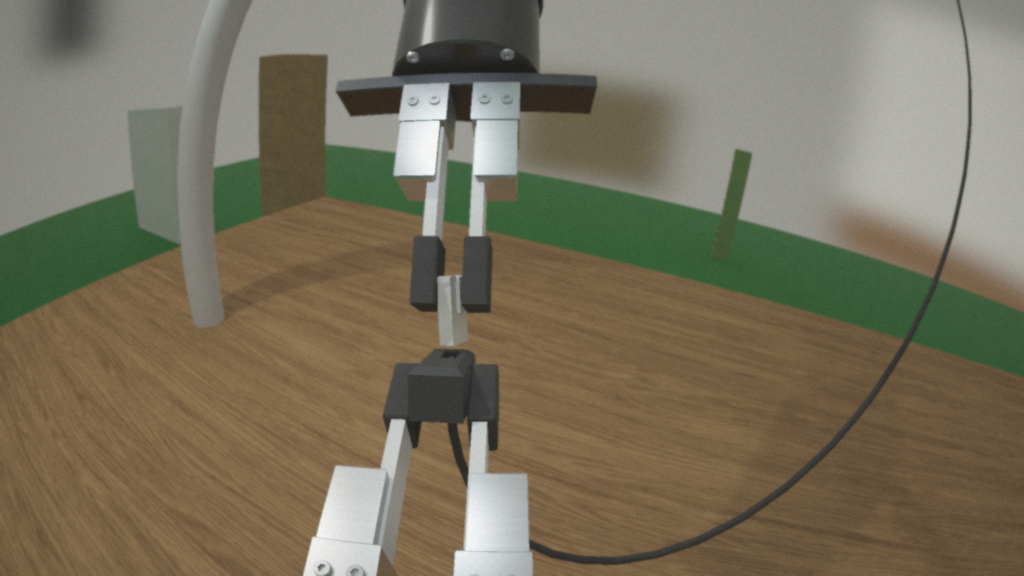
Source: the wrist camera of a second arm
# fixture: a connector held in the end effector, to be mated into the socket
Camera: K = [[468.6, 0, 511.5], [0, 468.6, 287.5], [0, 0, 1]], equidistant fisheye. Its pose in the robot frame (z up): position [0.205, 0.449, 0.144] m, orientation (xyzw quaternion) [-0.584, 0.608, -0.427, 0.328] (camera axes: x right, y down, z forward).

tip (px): (454, 344)
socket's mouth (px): (450, 354)
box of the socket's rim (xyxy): [439, 351, 460, 358]
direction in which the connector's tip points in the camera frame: [0.04, 1.00, 0.04]
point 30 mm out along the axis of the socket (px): (450, 261)
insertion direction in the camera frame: [-0.02, 1.00, 0.05]
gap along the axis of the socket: 2 mm
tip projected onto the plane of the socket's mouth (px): (454, 350)
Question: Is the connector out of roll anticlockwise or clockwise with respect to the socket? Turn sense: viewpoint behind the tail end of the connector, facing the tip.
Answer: clockwise
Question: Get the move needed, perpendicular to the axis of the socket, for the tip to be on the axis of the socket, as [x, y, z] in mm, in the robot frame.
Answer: [-7.0, 1.4, 2.9]
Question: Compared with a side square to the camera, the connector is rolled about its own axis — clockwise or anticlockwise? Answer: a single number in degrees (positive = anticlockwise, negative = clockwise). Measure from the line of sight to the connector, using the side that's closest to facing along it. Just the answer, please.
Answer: -29
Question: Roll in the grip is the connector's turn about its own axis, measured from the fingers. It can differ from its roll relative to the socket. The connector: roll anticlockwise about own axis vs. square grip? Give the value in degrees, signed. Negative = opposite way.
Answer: -20
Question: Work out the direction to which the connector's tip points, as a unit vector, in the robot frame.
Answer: [-0.39, -0.09, -0.91]
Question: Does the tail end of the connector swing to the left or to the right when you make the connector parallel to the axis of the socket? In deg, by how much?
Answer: right, 3°
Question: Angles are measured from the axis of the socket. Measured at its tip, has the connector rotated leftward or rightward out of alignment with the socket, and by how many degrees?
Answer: Rightward, 3°
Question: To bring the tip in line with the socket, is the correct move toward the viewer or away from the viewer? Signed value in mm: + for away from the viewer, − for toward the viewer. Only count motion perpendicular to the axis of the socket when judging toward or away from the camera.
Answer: -8
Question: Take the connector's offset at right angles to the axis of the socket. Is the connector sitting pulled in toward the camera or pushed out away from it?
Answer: Pushed out away from the camera, 8 mm.
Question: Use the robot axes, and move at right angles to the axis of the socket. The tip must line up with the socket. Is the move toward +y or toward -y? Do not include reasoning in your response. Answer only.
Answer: +y
